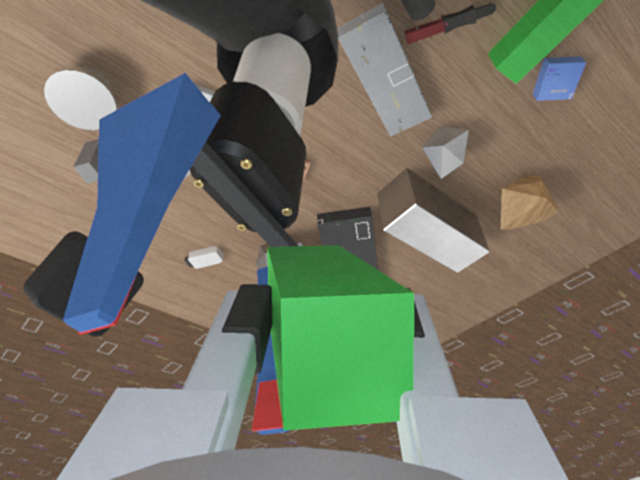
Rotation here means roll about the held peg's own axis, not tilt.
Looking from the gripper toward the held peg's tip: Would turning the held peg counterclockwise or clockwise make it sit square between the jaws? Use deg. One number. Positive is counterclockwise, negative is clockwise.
-1
